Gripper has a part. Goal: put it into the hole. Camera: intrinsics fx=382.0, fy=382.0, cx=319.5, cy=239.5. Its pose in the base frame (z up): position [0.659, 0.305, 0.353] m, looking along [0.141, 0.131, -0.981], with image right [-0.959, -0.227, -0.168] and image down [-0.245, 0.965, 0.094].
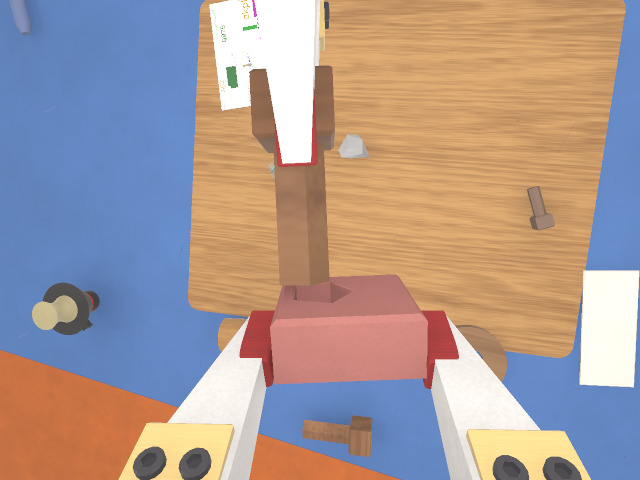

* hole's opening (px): (320, 291)
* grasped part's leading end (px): (303, 282)
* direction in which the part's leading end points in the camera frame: [0.04, 1.00, 0.03]
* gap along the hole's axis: 1 mm
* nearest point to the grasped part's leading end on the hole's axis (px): (320, 286)
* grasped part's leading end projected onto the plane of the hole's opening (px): (303, 287)
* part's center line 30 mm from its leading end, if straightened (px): (297, 177)

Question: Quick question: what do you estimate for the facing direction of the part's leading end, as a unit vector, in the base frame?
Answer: [-0.28, 0.96, 0.06]

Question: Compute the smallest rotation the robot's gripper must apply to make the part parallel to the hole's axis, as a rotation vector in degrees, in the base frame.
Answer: [-10, -3, -2]

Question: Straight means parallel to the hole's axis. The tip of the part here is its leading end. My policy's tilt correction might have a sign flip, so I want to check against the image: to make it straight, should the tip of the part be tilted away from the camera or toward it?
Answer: The tip should be tilted away from the camera.

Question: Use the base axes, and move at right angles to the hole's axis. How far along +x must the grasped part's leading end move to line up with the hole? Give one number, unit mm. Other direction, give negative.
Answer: -6

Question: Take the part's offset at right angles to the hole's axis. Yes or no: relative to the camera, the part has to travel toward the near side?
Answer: Yes

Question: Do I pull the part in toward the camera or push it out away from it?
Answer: Pull it in toward the camera, 4 mm.

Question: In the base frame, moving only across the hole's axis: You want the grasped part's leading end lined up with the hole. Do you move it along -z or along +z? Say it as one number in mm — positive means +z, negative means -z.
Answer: 3
